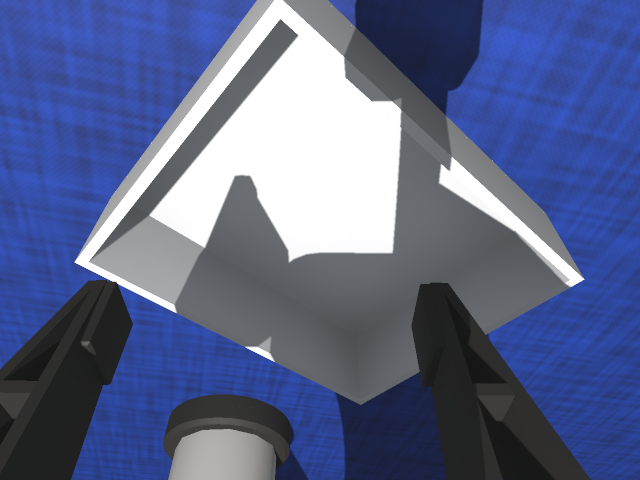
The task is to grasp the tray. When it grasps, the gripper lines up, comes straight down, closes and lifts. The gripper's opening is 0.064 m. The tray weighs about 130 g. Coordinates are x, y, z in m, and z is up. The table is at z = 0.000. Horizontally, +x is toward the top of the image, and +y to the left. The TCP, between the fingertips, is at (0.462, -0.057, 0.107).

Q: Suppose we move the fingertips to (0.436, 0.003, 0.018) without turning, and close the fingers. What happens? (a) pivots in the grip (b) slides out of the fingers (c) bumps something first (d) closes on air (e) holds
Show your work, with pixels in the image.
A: Open fingertips: (60, 177) and (221, 179)
Their height above the table: 0.018 m
Way in: clear.
The fingers overlap it by 0.026 m from their tips.
Width at the pads: 0.016 m
Once gripped, the pads press on it head-on.
Weight: about 130 g
Center of mass: (332, 224), 0.083 m horizontally from the middle of where it's gripped
The pads can hold that.
Answer: e
